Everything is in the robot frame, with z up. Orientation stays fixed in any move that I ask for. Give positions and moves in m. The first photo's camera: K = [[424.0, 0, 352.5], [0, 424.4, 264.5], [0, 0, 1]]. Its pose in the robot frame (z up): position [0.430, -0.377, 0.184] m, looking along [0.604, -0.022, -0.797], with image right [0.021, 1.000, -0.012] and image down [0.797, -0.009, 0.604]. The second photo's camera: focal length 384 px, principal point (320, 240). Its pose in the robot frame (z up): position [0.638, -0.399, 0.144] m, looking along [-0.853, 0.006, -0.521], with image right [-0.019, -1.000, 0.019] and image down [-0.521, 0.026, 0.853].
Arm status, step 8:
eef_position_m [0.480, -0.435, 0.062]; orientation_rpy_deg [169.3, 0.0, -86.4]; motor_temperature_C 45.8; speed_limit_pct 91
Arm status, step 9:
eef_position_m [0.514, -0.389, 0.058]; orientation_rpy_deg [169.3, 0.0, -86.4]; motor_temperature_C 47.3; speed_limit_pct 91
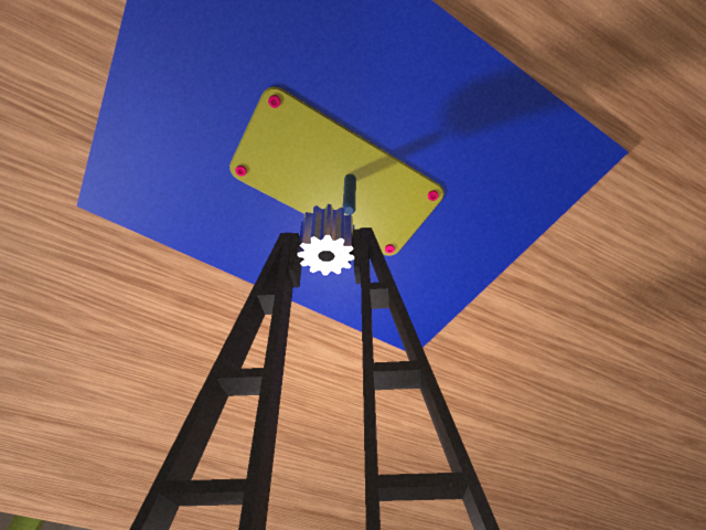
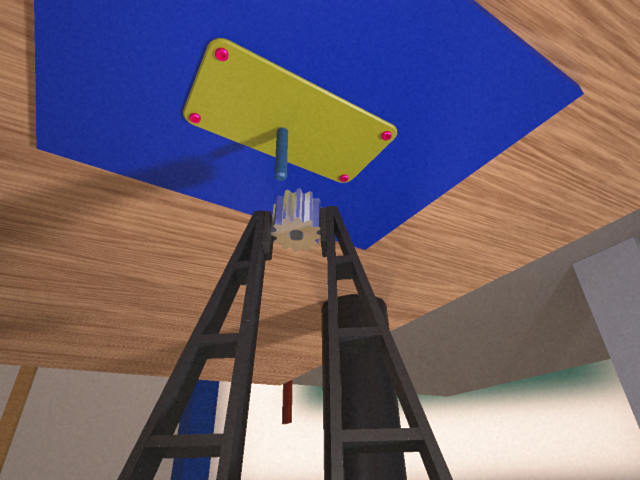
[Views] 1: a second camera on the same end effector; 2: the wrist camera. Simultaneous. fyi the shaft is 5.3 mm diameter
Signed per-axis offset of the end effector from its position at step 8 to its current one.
[0.034, 0.046, -0.004]
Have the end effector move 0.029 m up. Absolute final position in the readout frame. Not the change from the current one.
[0.514, -0.389, 0.087]
